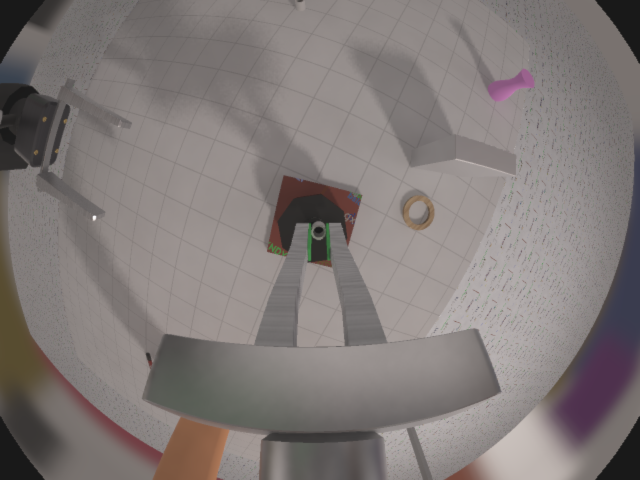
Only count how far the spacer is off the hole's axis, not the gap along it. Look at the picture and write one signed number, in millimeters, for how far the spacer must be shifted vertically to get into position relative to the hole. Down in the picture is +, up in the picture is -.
+1.8 mm
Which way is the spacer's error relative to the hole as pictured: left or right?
Right
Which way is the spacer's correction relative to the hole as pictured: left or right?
Left
